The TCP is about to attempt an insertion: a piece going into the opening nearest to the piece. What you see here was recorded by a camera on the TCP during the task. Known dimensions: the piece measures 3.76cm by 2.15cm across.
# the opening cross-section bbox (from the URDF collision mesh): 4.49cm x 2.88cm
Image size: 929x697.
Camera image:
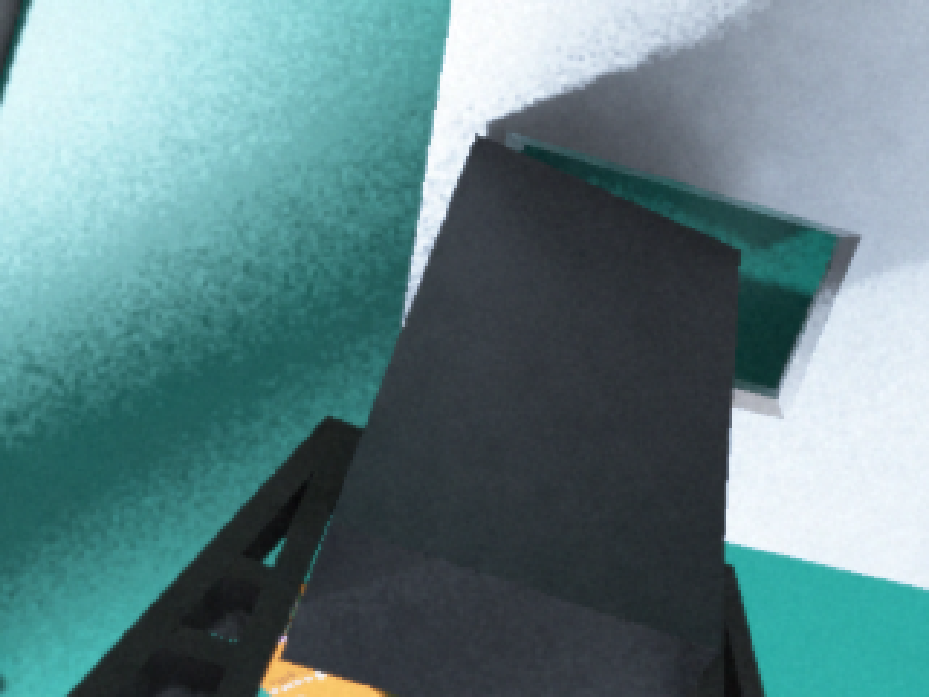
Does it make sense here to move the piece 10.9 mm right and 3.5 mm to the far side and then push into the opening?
Not yet. Tilt the piece's rear end 4.4° to the near side, pivoting on its leading end. Roll it 9.0° counterclockwise, as seen from its rear end. Then make that move, and slide it straight in.
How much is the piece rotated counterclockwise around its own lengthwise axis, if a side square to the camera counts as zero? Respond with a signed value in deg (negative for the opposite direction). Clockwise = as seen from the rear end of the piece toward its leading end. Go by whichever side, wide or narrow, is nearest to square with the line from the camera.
-10.8
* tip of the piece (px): (583, 255)
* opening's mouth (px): (658, 288)
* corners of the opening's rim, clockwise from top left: (519, 149), (843, 243), (777, 407), (482, 330)
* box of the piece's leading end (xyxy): [427, 132, 741, 361]
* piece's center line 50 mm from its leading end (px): (528, 508)
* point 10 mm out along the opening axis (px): (653, 325)
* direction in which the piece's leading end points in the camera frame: [0.02, -0.70, 0.72]
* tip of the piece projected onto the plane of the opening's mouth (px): (584, 250)
